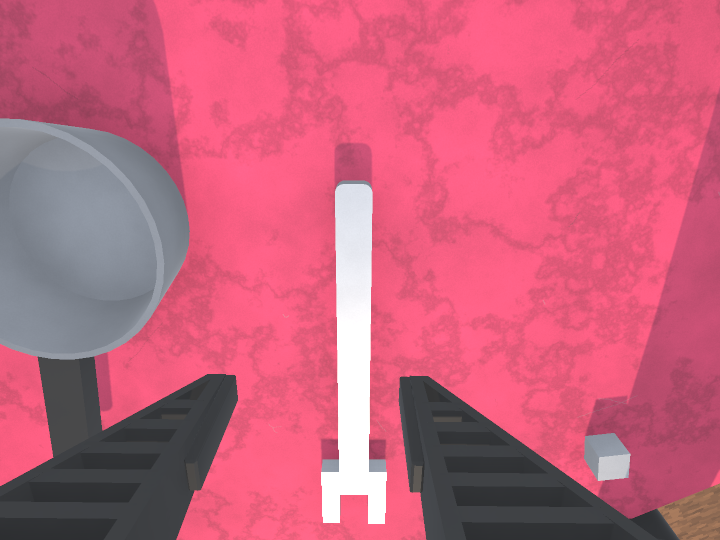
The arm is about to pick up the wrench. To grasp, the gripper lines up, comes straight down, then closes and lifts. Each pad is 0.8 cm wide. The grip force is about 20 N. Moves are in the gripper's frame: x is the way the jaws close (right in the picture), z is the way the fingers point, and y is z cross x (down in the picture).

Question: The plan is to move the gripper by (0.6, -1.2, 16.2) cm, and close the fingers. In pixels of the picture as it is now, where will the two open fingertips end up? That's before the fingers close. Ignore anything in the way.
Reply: (319, 203) and (389, 203)

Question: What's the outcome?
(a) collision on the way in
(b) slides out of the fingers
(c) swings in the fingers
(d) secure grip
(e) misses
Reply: c

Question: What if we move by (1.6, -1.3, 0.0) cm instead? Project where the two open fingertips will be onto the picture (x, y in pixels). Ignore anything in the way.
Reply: (298, 342) and (466, 343)

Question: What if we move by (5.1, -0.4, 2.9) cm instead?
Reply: (427, 322) and (559, 323)
